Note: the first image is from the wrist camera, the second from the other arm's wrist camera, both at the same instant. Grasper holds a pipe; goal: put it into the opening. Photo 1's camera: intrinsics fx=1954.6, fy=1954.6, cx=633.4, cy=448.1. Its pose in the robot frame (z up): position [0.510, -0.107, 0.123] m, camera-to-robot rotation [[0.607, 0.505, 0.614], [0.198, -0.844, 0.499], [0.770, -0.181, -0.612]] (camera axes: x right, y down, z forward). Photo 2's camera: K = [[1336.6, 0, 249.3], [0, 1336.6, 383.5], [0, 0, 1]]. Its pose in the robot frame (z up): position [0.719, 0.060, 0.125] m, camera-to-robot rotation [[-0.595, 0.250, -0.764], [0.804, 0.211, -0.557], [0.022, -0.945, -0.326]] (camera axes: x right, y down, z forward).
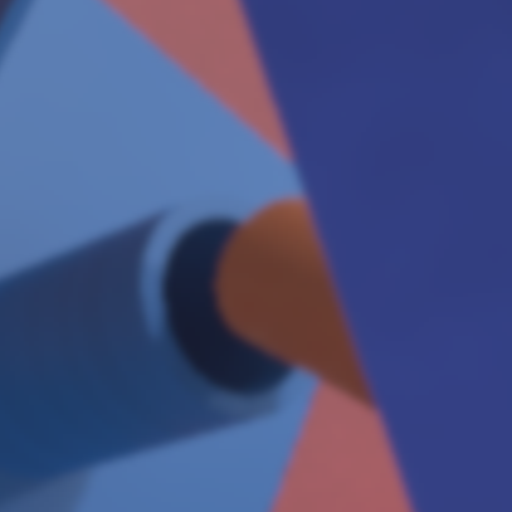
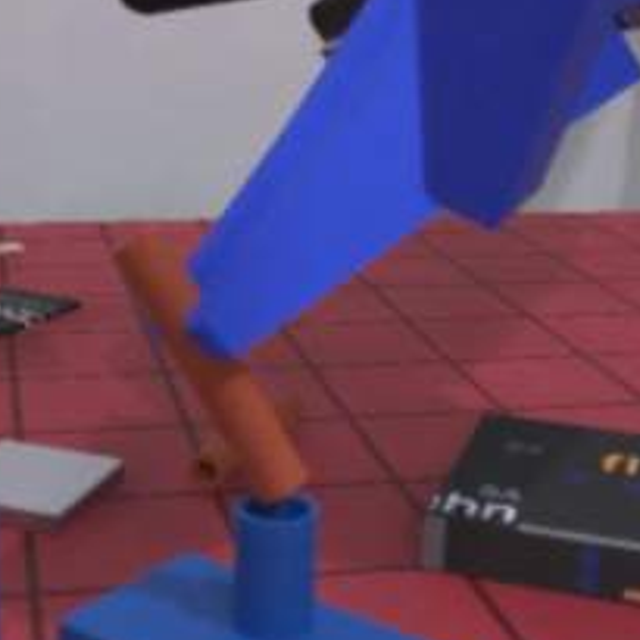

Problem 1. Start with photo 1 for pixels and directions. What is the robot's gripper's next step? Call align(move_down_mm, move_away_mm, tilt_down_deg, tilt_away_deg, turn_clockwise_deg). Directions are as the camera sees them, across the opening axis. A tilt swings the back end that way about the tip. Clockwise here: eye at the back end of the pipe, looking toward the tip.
align(1.0, -0.8, -29, 13, 0)
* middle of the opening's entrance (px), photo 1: [236, 306]
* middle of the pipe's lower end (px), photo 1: [282, 270]
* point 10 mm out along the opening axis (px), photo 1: [355, 264]
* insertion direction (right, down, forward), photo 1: [-0.77, 0.18, 0.61]
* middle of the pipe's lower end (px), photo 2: [285, 487]
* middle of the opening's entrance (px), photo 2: [276, 507]
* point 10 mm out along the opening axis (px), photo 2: [278, 448]
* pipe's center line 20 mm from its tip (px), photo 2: [219, 379]
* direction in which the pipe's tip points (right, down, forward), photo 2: [0.50, 0.84, 0.20]
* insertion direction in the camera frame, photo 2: [-0.02, 0.95, 0.33]
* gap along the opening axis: 0.37 cm
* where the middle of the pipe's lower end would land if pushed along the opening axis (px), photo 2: [284, 509]
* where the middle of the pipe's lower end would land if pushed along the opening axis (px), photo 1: [240, 286]
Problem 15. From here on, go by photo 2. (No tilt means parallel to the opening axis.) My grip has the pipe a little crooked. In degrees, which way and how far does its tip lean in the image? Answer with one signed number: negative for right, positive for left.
-32°
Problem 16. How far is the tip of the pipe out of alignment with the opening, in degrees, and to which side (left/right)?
32 degrees, right
